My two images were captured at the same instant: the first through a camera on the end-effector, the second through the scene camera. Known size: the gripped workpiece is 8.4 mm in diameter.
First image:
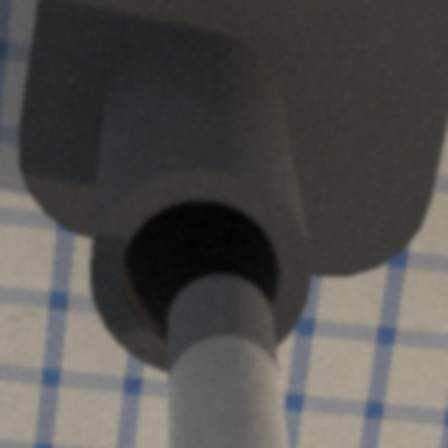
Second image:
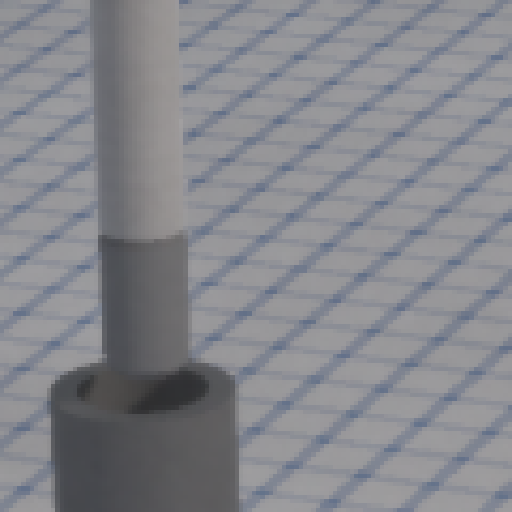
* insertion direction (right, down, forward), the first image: [-0.07, -0.35, 0.93]
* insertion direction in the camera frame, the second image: [0.03, 0.92, 0.38]
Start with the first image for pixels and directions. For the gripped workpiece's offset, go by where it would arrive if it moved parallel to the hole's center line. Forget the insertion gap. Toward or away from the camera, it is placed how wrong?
Too far away from the camera
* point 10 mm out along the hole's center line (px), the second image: (138, 292)
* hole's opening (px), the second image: (142, 389)
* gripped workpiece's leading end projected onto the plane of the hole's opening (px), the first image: (219, 304)
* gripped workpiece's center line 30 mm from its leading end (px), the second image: (136, 71)
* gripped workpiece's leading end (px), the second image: (147, 367)
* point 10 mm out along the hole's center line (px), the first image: (202, 318)
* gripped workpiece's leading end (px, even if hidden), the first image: (220, 319)
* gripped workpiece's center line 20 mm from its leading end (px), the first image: (226, 417)
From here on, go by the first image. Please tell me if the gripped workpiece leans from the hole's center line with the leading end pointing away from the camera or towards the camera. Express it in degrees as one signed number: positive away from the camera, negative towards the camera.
0
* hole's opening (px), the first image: (200, 274)
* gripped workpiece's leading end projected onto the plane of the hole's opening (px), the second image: (148, 400)
